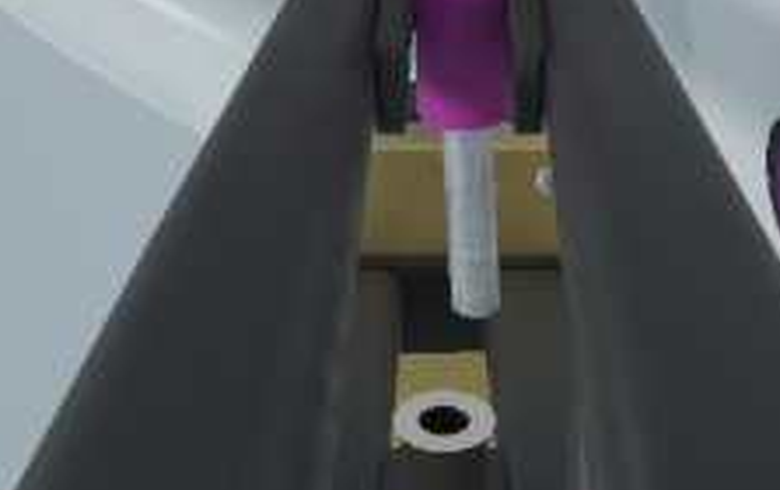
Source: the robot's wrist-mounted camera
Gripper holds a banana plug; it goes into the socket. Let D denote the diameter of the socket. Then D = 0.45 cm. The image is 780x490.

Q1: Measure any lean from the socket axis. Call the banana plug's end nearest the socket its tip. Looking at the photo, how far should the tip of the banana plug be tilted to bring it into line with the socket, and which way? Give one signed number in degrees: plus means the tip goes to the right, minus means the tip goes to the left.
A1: -3°

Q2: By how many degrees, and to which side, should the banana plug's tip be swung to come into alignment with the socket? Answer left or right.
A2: 3 degrees, left

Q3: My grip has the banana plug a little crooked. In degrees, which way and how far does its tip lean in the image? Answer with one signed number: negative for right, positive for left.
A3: -3°

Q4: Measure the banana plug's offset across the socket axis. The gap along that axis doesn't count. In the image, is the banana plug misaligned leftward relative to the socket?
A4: No

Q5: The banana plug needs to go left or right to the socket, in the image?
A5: Left
